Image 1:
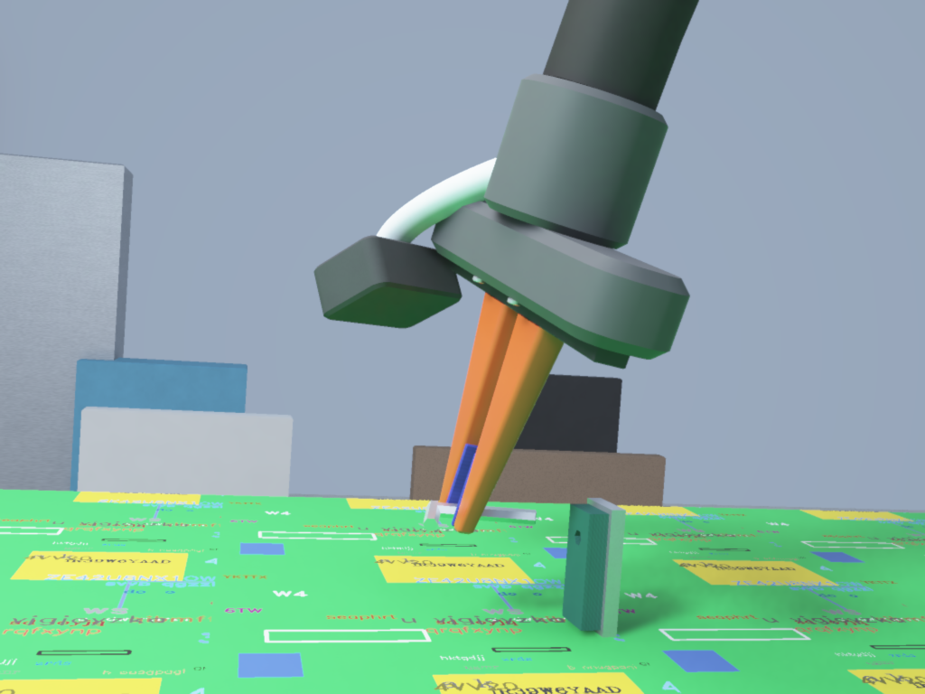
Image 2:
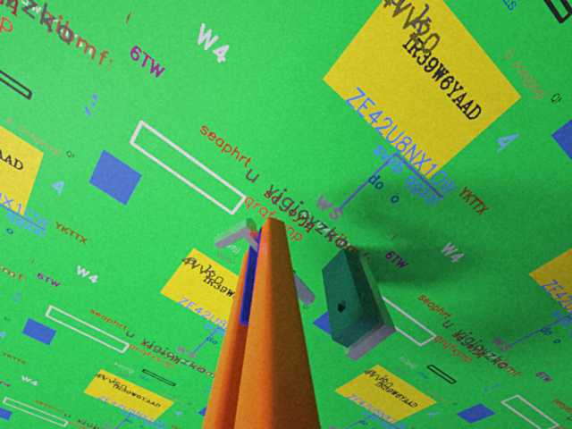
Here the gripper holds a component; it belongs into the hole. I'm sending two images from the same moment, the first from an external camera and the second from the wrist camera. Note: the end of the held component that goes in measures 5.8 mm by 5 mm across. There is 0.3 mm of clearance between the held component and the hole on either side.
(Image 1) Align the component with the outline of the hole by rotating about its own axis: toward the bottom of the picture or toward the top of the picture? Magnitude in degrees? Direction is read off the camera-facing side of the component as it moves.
13° up

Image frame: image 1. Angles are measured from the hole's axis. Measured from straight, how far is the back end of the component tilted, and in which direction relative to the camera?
19°, away from the camera

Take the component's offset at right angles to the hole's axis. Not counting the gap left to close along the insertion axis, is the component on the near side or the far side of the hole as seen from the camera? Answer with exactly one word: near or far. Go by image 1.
near

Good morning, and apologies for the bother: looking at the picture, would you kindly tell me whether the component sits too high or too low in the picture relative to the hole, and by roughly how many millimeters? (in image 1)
Too high, by 8 mm

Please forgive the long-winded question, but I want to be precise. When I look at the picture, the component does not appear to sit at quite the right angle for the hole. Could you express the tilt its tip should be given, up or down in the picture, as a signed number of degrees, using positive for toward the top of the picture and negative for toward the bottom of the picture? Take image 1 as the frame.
+4°

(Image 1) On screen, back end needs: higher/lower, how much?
Lower, 4°
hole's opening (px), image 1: [577, 537]
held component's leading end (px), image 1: [535, 517]
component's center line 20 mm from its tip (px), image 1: [485, 513]
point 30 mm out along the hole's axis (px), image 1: [506, 537]
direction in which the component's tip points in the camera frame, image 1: [1.00, 0.07, -0.04]
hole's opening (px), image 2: [341, 305]
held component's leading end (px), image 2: [310, 300]
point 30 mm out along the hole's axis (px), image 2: [286, 274]
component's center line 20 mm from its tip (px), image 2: [280, 266]
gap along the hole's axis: 18 mm
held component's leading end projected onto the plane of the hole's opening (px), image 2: [345, 319]
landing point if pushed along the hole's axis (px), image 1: [578, 517]

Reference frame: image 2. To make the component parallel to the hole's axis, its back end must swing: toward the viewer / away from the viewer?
away

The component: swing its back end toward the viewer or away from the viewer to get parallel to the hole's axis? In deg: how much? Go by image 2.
12° away

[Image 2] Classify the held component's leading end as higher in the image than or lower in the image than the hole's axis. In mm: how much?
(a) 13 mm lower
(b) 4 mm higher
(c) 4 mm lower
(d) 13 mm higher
c

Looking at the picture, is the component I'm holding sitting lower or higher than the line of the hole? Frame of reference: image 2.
lower
